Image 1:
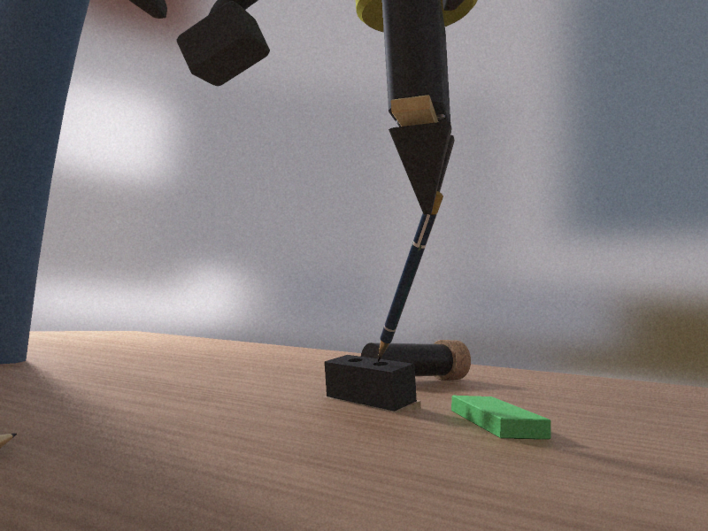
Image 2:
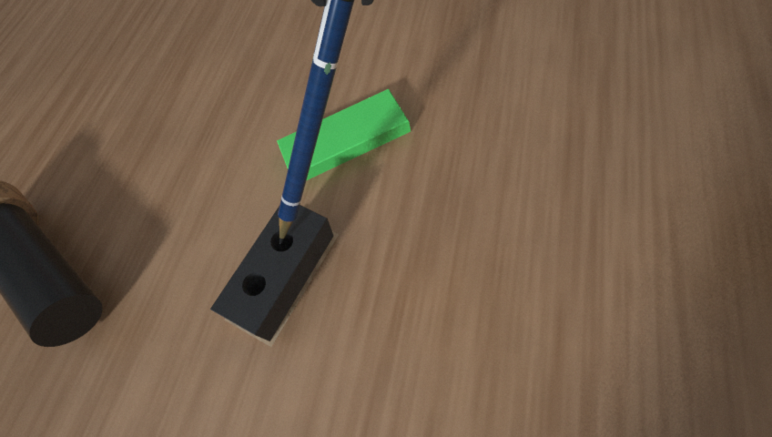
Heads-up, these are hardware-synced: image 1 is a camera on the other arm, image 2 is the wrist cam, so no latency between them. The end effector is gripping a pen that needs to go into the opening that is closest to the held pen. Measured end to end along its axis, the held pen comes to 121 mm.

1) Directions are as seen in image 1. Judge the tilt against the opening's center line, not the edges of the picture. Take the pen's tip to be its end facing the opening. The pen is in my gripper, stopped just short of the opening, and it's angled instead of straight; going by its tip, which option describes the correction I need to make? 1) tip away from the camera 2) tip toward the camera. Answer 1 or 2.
2

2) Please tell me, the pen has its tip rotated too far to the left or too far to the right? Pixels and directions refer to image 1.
Too far to the left.

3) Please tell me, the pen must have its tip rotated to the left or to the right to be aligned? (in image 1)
To the right.

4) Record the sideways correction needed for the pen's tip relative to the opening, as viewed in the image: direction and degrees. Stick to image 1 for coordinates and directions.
Right, 18°

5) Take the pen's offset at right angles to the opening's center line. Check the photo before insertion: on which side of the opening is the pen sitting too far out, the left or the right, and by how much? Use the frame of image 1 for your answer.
The left, 1.6 mm
